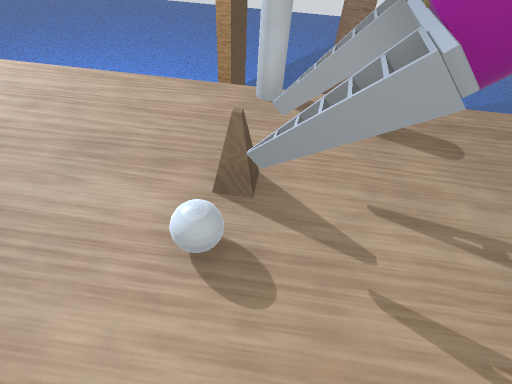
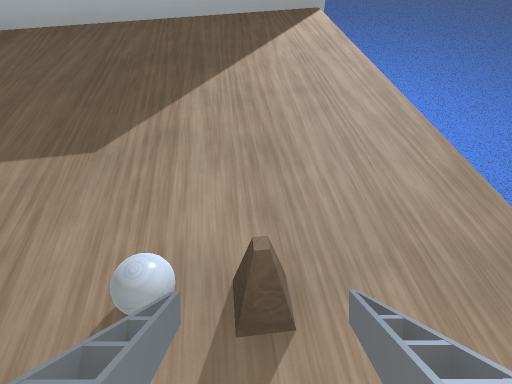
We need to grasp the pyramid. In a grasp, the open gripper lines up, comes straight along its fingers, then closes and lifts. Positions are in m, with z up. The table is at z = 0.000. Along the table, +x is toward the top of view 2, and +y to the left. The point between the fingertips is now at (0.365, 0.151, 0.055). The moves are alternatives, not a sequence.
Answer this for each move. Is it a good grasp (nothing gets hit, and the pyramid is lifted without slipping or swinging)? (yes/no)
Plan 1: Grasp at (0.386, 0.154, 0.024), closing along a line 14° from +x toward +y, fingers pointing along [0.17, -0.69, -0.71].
yes
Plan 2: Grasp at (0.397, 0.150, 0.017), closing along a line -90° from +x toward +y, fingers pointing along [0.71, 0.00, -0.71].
yes
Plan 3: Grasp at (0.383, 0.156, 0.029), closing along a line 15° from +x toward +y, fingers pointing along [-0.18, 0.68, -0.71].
yes
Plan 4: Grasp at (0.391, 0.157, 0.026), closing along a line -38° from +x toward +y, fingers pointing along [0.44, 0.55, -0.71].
yes
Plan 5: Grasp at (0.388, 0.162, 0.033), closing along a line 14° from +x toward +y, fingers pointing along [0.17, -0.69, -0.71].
yes
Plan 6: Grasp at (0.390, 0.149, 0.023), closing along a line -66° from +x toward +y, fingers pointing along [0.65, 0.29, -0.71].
yes
